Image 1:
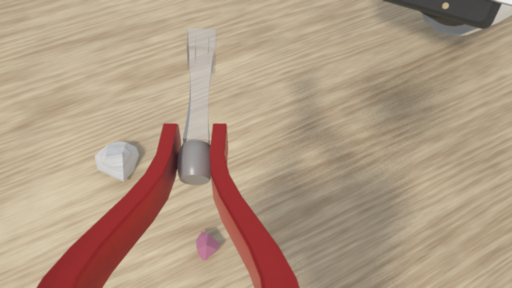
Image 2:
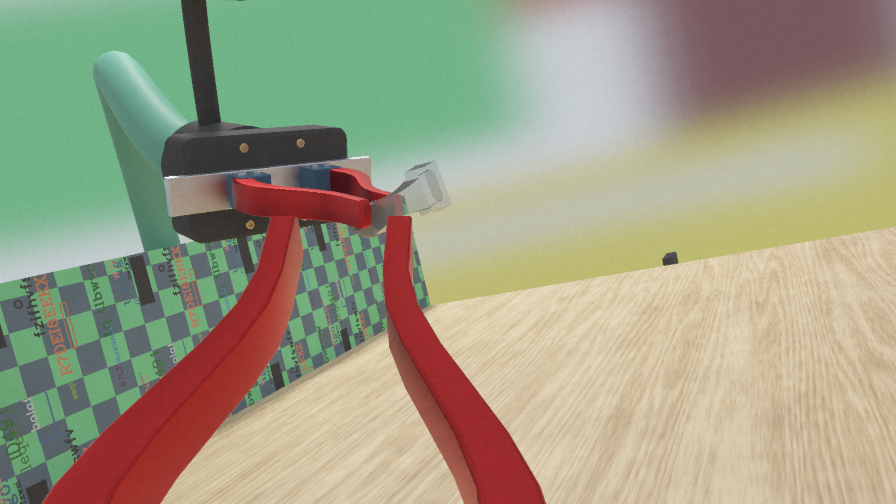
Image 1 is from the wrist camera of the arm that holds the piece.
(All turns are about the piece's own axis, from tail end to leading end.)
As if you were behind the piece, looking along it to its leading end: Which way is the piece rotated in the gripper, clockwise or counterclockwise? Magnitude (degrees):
Clockwise, 6°
